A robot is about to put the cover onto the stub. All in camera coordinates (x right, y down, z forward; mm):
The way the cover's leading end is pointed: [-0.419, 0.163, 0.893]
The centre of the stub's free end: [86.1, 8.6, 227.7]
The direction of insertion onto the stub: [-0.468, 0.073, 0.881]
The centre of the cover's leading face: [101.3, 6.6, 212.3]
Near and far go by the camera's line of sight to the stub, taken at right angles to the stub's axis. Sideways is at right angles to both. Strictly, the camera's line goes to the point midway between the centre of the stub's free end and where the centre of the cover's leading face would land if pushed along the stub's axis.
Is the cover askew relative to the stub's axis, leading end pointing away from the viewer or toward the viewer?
away
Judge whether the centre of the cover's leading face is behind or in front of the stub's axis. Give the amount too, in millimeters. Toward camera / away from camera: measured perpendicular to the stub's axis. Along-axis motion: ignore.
6 mm behind
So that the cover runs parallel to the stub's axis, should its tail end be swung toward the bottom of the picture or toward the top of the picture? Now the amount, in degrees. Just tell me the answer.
5.3 deg down
